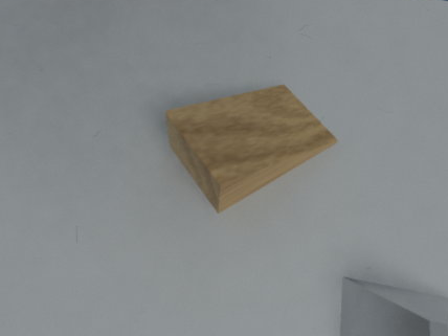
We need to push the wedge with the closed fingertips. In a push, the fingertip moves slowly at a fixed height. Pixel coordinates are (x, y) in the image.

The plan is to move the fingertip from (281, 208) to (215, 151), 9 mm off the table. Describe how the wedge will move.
It slides, and turns clockwise by about 30° (seen from above).
